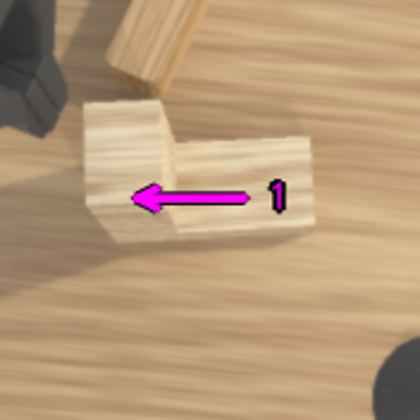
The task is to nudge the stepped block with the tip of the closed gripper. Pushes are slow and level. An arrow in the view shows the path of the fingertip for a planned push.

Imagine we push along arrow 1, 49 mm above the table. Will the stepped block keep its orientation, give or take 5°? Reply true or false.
false

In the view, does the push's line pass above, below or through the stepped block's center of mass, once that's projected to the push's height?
Below it

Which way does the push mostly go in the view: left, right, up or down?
left

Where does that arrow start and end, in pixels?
From [244, 198] to [137, 198]
